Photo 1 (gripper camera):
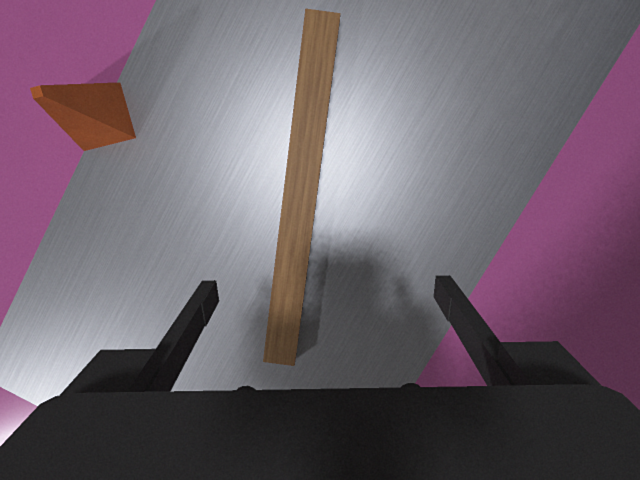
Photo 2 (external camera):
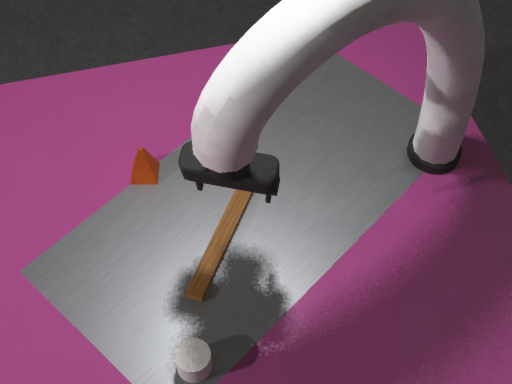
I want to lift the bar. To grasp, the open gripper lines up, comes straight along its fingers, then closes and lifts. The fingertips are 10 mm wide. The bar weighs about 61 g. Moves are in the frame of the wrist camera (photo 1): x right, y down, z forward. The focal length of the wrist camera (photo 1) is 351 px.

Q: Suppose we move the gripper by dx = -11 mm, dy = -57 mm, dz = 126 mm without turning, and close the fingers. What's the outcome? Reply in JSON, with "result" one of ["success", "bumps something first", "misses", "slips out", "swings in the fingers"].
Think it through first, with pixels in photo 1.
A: Open fingertips: (251, 194) and (367, 191)
Their height above the table: 20 mm
Way in: clear.
Between the pads: nothing. They close 5 mm short of it.
Answer: {"result": "misses"}

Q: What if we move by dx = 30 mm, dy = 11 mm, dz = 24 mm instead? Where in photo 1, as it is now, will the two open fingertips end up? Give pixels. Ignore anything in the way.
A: (294, 306) and (481, 303)

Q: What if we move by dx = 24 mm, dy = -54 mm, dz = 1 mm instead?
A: (275, 162) and (491, 157)

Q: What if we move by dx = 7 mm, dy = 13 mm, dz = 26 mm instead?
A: (247, 308) and (431, 304)

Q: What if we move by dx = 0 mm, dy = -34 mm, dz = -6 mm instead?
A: (213, 208) and (439, 202)

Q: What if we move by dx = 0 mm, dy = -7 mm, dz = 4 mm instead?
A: (220, 274) and (431, 269)

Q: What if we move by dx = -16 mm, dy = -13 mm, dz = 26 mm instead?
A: (201, 257) and (384, 253)

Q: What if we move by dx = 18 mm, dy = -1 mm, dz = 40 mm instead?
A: (273, 277) and (443, 274)

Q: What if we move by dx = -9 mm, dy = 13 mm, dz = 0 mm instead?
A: (197, 321) and (413, 317)
